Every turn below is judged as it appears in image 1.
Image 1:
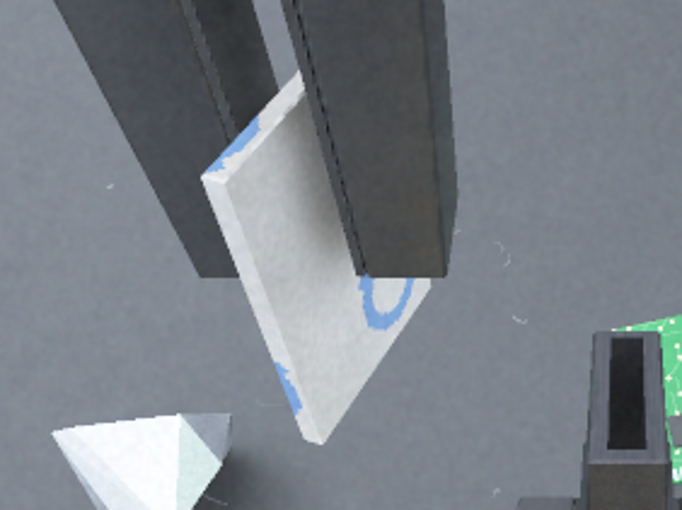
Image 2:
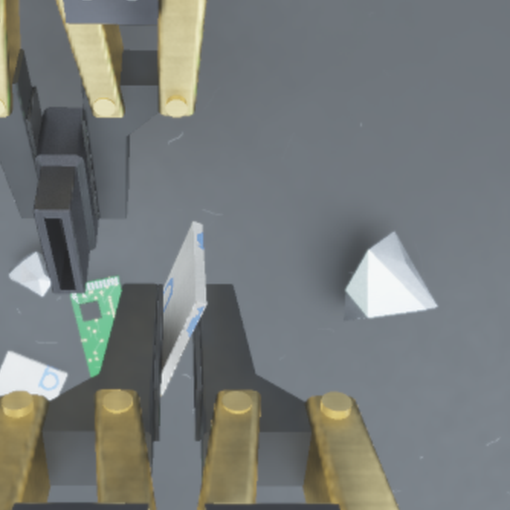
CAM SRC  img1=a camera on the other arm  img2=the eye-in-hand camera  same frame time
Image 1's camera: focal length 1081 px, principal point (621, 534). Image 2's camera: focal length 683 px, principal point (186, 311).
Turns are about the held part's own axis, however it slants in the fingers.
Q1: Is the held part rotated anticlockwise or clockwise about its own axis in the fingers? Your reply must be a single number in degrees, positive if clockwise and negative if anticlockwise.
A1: 21
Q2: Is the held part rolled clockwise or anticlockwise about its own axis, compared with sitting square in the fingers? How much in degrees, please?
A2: Clockwise, 21°
